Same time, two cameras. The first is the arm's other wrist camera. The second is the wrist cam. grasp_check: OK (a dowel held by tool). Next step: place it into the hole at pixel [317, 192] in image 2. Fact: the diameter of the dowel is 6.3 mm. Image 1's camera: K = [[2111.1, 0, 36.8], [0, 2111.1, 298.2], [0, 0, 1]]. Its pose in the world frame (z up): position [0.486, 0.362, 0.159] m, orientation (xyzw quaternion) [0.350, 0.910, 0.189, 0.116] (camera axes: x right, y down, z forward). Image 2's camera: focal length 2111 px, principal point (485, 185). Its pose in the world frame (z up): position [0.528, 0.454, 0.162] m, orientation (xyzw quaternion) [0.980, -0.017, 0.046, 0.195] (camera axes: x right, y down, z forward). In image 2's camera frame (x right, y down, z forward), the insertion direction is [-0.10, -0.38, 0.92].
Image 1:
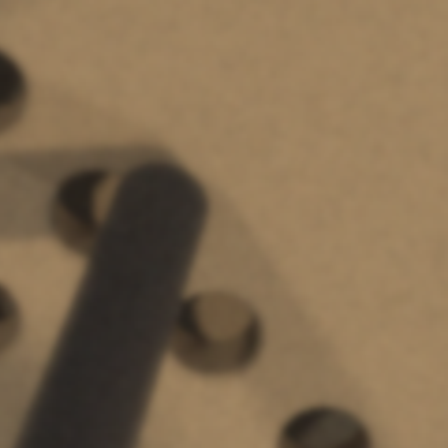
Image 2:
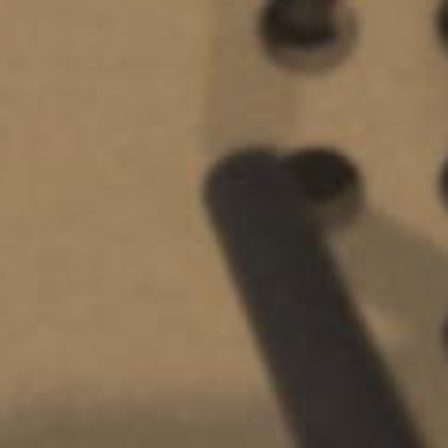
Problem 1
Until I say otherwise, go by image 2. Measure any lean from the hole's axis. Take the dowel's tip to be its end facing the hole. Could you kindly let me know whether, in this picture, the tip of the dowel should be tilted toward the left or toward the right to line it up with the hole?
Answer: The tip should be tilted toward the right.

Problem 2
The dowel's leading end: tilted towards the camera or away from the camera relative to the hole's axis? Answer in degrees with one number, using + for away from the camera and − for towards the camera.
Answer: -0.8

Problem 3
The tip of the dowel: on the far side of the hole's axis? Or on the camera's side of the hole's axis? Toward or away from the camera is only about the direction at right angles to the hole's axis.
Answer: camera's side

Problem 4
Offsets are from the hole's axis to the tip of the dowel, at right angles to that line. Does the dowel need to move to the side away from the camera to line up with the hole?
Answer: Yes
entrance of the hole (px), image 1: (97, 217)
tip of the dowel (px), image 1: (161, 204)
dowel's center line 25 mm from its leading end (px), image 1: (87, 414)
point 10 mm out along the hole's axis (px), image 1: (89, 279)
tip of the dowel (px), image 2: (248, 191)
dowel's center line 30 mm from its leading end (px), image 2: (339, 401)
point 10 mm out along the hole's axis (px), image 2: (320, 251)
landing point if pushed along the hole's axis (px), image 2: (248, 177)
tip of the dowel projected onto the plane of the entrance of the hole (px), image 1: (162, 190)
